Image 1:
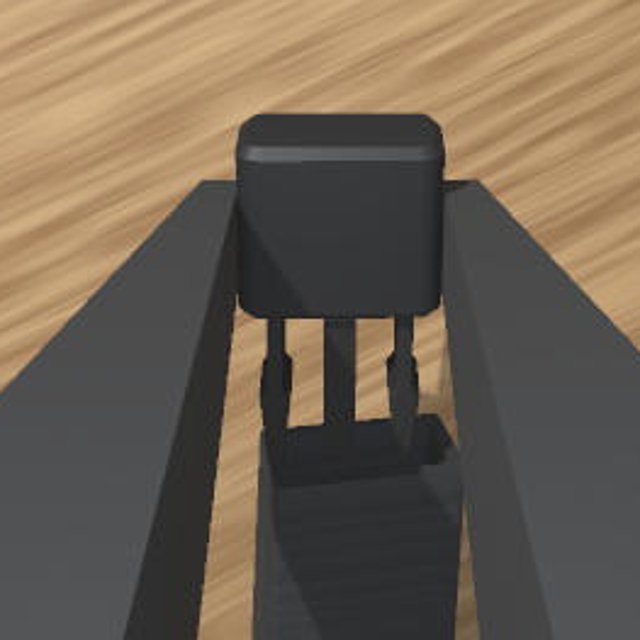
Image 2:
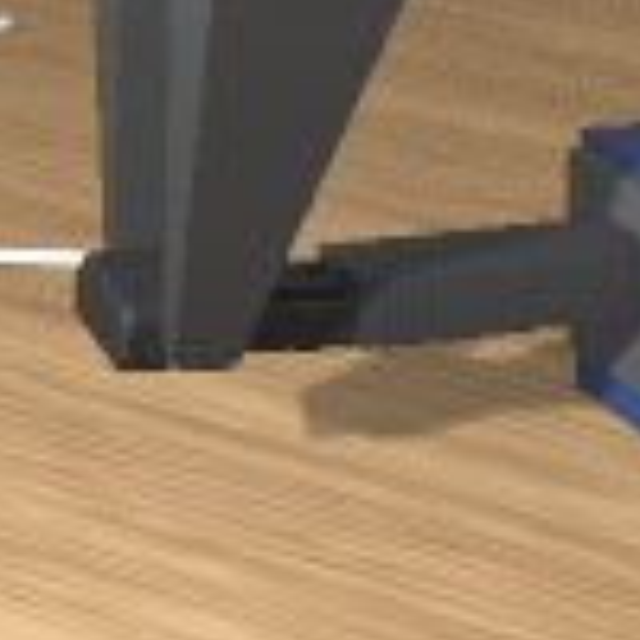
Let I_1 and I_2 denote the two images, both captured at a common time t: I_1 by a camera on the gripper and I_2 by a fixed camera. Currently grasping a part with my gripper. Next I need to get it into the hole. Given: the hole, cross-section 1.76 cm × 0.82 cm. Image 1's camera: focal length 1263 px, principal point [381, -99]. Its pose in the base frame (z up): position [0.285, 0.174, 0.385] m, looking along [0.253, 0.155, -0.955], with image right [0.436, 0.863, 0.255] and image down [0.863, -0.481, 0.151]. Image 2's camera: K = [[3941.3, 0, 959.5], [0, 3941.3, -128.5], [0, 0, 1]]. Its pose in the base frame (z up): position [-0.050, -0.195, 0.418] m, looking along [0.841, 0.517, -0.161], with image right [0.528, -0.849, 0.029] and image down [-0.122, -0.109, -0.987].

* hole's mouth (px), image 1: [361, 448]
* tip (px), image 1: [339, 440]
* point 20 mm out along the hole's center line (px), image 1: [371, 270]
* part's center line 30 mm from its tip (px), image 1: [340, 180]
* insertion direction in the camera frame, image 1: [-0.05, 0.99, 0.14]
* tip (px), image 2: [337, 302]
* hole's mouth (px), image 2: [339, 296]
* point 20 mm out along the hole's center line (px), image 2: [203, 311]
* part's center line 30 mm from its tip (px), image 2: [135, 309]
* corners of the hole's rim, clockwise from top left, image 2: [318, 254], [360, 284], [360, 340], [318, 309]
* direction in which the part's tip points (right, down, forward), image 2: [0.84, 0.02, 0.54]
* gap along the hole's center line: 0.001 m
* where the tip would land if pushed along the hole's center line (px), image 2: [345, 301]
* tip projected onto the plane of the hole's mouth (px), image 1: [338, 450]
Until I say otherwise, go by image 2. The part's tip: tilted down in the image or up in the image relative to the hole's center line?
down
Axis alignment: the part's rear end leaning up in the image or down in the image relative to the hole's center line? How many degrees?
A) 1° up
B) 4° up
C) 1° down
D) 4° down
B
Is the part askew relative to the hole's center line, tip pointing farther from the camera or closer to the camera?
farther
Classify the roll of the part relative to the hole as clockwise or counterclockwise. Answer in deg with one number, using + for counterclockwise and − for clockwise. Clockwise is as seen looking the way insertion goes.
-13
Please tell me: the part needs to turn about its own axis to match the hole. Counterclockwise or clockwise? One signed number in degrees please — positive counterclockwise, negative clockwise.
13
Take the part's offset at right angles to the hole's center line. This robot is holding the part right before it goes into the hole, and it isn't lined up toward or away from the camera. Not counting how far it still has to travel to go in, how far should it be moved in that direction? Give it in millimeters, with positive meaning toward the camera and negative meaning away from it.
-2 mm
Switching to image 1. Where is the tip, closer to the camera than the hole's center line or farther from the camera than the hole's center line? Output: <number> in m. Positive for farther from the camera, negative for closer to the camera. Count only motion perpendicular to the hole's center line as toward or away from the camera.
-0.001
